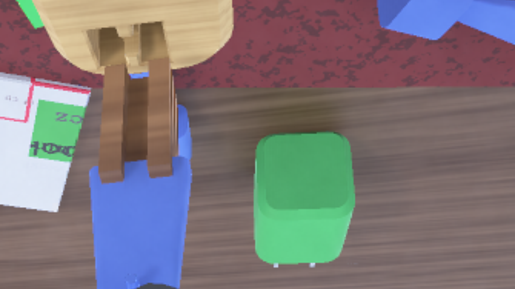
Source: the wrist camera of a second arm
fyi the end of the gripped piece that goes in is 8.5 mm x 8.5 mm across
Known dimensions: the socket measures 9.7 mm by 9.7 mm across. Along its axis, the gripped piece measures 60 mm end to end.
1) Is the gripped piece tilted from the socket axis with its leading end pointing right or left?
Right

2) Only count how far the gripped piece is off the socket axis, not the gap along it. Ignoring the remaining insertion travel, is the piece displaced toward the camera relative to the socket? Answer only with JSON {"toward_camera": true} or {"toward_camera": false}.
{"toward_camera": false}

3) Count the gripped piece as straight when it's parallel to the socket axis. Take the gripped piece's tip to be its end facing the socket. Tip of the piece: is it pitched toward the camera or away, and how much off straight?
Away, 23°

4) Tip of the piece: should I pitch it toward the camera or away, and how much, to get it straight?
Toward, 23°

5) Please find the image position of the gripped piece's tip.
[142, 86]

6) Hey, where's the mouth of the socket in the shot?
[129, 47]

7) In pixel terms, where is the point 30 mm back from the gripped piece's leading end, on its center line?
[138, 265]

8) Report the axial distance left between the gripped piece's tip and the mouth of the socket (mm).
3.9 mm

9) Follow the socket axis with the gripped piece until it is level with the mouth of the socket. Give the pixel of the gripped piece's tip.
[141, 59]

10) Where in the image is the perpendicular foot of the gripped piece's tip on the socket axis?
[129, 74]
